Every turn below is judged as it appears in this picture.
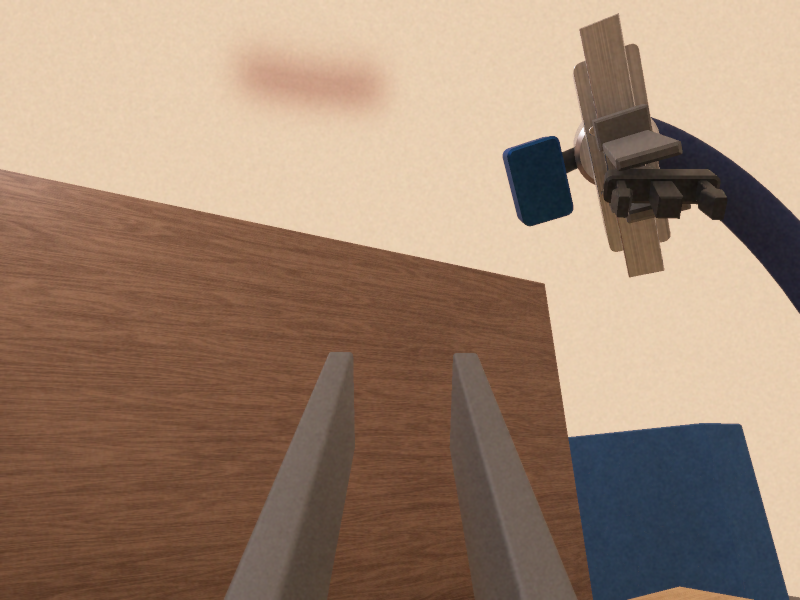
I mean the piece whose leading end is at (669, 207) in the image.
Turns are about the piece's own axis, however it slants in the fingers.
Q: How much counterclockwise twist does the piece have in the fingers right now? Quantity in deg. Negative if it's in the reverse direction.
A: -16
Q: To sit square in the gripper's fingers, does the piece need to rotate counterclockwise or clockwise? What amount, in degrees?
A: Counterclockwise, 16°
